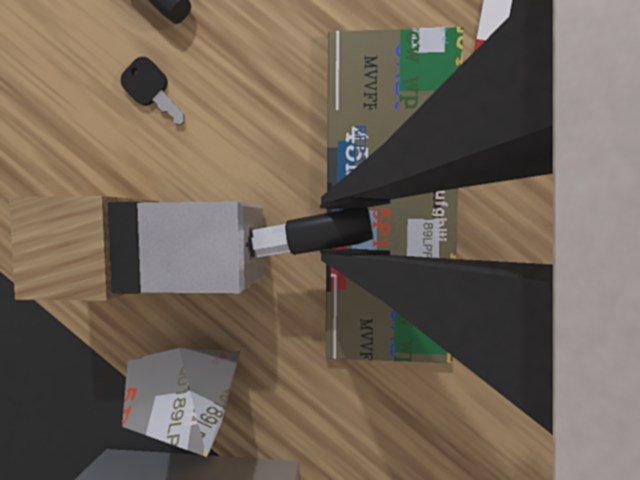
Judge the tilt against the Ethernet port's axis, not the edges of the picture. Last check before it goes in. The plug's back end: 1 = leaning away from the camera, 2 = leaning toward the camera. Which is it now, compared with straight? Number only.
2
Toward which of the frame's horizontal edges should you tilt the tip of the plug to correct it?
Toward the top edge
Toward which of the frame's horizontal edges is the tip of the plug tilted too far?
Toward the bottom edge
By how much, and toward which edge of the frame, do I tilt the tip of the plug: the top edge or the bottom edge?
9.3° toward the top edge
